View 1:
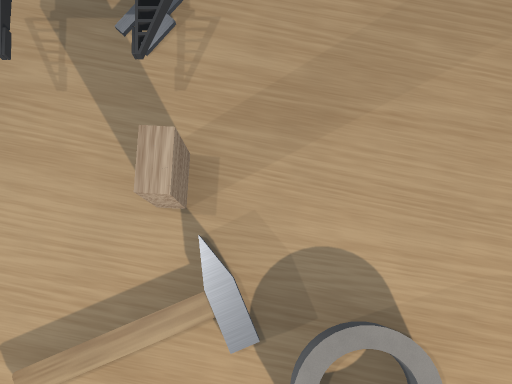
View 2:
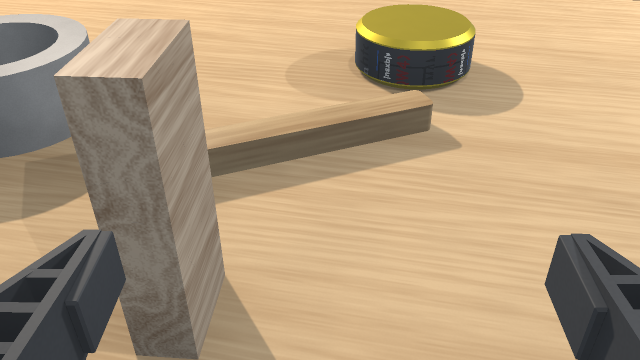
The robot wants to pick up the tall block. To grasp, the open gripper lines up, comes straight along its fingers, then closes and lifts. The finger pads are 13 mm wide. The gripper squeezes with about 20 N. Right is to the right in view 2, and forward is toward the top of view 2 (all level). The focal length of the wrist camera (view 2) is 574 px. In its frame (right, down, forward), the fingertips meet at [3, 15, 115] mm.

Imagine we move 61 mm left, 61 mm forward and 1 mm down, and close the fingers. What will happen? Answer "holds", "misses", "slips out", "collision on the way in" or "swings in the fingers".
holds

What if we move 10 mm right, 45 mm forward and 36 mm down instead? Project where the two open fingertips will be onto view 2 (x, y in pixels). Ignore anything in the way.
[222, 241] and [509, 244]
